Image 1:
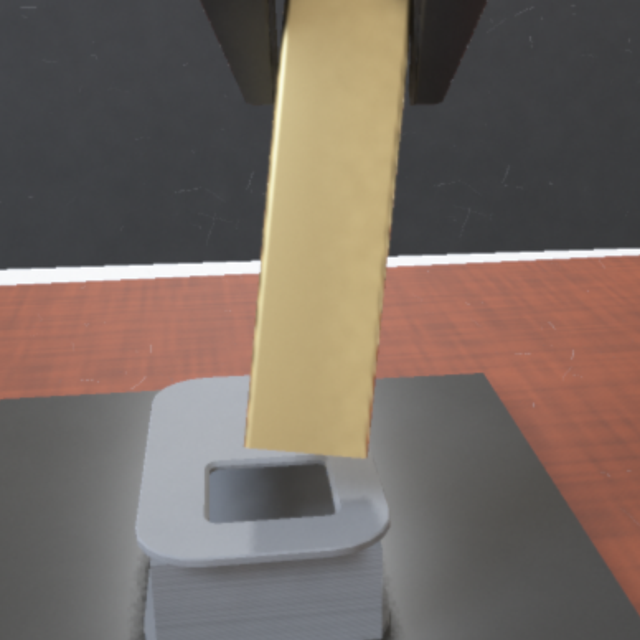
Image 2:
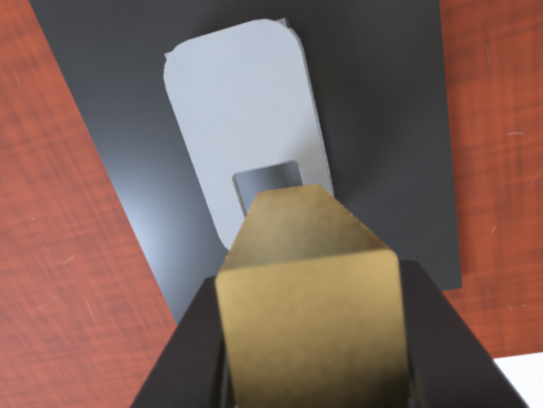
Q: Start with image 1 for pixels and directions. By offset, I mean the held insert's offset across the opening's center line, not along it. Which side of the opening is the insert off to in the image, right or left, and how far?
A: Right, 8 mm

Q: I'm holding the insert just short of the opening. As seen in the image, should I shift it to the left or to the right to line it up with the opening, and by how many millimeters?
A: To the left, 8 mm

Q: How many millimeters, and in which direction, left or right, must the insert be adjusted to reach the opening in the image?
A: 8 mm, left

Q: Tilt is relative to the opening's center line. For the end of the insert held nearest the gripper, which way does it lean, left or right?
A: right

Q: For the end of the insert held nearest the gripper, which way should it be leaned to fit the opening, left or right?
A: left

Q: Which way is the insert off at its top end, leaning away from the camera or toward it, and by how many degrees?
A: Away from the camera, 15°

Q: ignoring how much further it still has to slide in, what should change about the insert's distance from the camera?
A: make it farther

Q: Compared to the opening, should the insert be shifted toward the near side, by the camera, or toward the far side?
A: Toward the far side, 5 mm.
